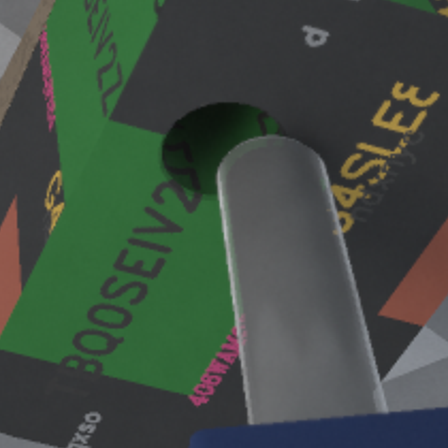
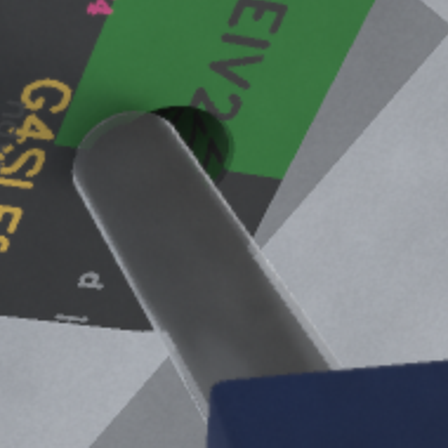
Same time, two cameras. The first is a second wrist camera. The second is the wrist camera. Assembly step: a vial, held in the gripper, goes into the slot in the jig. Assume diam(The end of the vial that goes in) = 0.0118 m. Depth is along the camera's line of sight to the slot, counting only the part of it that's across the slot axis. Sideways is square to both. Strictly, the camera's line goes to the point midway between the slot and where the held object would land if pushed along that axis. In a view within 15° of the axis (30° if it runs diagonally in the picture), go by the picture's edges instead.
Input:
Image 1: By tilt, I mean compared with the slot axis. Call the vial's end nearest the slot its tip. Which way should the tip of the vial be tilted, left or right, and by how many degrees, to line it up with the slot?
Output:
Left, 6 degrees
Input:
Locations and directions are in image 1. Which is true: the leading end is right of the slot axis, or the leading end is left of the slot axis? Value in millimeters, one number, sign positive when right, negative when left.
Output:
4.2
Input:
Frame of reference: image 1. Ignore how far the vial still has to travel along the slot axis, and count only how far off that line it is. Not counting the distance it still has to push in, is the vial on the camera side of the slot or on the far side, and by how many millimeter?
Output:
On the far side, 3.9 mm.
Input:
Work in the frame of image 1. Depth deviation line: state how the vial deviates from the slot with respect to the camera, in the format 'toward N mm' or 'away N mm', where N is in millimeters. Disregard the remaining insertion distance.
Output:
away 3.9 mm
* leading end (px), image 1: (270, 171)
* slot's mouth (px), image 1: (223, 152)
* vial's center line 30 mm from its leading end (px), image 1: (315, 408)
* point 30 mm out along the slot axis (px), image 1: (292, 378)
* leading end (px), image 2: (122, 154)
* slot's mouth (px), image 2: (168, 160)
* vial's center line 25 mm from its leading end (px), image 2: (238, 339)
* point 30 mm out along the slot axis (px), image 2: (288, 403)
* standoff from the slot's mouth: 0.7 mm
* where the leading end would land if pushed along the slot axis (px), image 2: (120, 149)
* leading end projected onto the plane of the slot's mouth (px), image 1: (268, 167)
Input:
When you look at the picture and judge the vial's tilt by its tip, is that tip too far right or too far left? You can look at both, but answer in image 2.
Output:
The tip is too far left.
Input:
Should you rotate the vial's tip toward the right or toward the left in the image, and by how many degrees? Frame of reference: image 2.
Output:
Toward the right, 6°
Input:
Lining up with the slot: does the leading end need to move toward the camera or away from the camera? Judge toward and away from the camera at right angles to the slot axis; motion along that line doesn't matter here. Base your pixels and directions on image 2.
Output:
away
